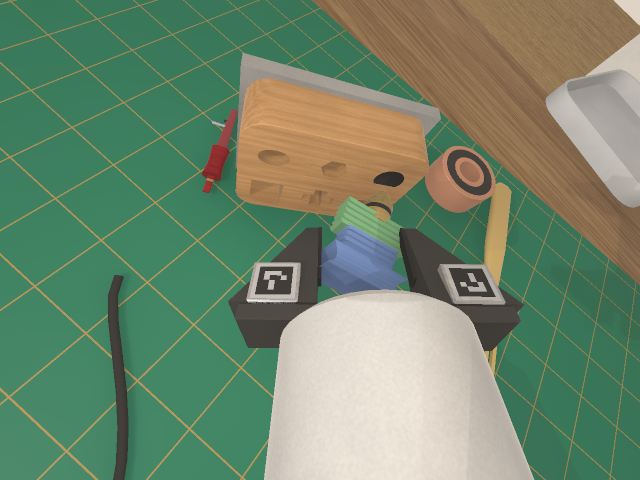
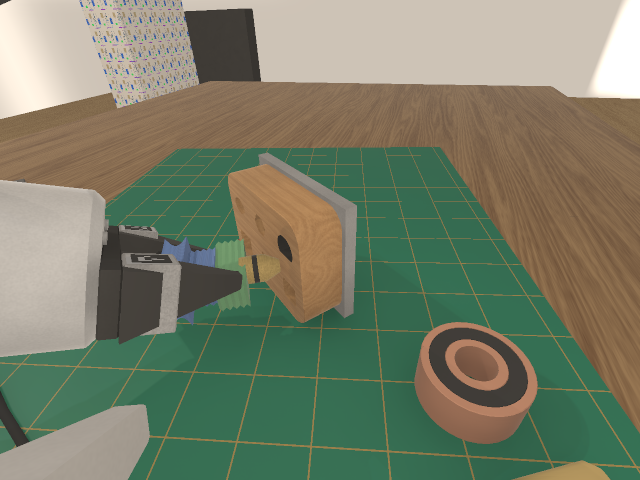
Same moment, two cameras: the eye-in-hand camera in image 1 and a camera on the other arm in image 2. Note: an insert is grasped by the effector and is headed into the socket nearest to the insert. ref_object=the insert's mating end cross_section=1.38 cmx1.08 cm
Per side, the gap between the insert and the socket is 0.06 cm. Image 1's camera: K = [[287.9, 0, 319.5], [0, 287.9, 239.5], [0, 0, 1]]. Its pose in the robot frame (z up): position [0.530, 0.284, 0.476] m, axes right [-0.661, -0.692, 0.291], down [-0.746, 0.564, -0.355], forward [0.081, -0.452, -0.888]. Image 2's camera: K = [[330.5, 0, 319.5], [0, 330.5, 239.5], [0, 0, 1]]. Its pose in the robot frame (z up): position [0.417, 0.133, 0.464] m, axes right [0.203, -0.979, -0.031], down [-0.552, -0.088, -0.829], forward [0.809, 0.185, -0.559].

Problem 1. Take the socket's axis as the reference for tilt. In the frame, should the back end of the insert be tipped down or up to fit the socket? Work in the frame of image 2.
down
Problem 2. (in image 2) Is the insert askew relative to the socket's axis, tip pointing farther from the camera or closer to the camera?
Closer
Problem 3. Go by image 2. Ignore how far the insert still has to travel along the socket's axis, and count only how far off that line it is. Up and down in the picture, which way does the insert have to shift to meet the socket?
Up
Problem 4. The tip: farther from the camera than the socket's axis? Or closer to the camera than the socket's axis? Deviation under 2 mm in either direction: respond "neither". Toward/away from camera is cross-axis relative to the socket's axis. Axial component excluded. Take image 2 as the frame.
Farther
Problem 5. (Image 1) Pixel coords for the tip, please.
(382,195)
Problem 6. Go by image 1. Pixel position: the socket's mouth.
(388,180)
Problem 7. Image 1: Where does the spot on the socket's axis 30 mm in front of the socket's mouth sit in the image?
(393,236)
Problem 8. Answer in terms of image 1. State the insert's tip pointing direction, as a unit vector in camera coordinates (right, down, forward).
[0.35, -0.82, 0.46]
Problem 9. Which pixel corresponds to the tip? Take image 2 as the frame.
(279,265)
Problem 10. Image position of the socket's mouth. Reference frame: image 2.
(284,249)
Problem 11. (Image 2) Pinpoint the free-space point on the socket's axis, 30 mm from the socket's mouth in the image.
(226,272)
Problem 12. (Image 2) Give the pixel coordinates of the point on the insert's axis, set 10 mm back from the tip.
(259,268)
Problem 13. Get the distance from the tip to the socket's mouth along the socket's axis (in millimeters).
4
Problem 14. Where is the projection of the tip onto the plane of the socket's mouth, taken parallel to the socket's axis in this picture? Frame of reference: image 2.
(286,262)
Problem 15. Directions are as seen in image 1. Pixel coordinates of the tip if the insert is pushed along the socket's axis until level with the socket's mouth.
(382,188)
